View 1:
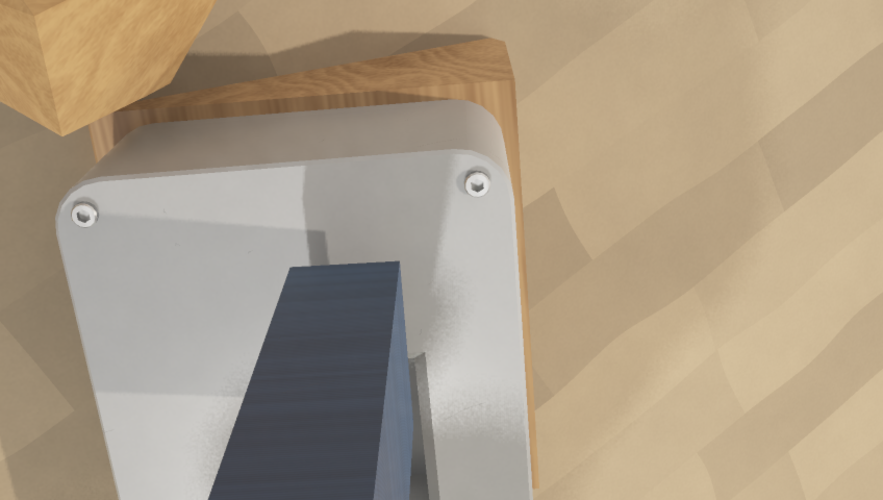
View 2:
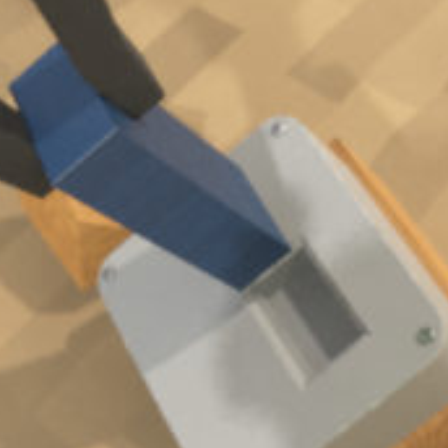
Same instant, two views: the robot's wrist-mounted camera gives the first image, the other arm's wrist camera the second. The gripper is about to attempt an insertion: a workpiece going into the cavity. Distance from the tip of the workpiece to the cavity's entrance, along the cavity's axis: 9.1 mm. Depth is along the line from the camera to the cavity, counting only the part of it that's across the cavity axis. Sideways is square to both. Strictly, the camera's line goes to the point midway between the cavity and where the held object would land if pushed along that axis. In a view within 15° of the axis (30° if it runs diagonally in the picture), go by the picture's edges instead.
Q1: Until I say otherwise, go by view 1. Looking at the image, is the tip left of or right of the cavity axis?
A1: Left
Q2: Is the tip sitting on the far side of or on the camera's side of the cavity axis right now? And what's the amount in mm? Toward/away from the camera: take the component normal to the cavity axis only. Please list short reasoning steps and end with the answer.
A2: View 1: tip at [353, 347], cavity at [370, 443]
View 2: tip at [240, 228], cavity at [300, 310]
Let g be the gap along the axis, d the offset away from view 1's camera, and s the offset to the right in view 1
s ≈ -4.9 mm
In view 1 it looks -14.1 mm out along the axis: 0.53 g + 0.85 d + 0.02 s = -14.1
In view 2 it looks 22.5 mm out along the axis: 0.49 g - 0.69 d - 0.53 s = 22.5
Solving: g = 9.3 mm, d = -22.3 mm
Final answer: Camera's side, 22.3 mm
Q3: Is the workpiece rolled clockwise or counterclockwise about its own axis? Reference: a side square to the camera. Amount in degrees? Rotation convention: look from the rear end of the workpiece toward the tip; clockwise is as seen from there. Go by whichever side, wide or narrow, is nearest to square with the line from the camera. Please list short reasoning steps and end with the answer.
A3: Across its tip, its midline runs from [300, 350] to [406, 344]
Square to the camera, that would run from [301, 338] to [406, 356]
So it's rolled about 14° counterclockwise
Final answer: Counterclockwise, 14°
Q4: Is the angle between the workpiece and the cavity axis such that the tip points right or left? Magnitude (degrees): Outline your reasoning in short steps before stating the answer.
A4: Tip at [353, 347]
30 mm back along its center line: [334, 456]
If it were straight, that would be at [334, 455]
The difference has a component of 0.0 px right
At about 7.94 px/mm, that's 0.0 / 7.94 = 0.0 mm
Its rear end leans asin(0.0 / 30) = 0° that way
Final answer: 0°
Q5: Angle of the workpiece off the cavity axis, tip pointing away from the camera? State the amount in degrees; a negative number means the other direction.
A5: 0
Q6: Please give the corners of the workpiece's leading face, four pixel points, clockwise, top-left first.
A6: [290, 266], [399, 260], [413, 423], [310, 428]
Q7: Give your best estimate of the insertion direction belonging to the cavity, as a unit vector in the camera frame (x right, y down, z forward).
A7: [-0.01, -0.37, 0.93]
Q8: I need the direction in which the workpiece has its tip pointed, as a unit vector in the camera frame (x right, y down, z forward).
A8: [-0.01, -0.38, 0.93]
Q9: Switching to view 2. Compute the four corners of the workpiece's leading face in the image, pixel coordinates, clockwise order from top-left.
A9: [191, 208], [240, 167], [293, 250], [240, 292]
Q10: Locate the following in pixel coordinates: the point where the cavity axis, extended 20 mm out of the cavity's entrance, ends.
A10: [262, 287]
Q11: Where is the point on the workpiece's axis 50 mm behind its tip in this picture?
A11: [124, 151]
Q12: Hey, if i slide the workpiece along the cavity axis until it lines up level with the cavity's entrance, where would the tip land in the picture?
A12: [257, 240]
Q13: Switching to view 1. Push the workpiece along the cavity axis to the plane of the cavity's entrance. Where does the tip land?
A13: [358, 321]
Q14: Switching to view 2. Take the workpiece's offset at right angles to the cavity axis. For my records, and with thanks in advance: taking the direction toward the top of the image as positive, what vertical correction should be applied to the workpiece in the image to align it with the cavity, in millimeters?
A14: -8.9 mm
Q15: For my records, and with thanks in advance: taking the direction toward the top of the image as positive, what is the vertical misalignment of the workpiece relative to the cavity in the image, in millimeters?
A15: +8.9 mm
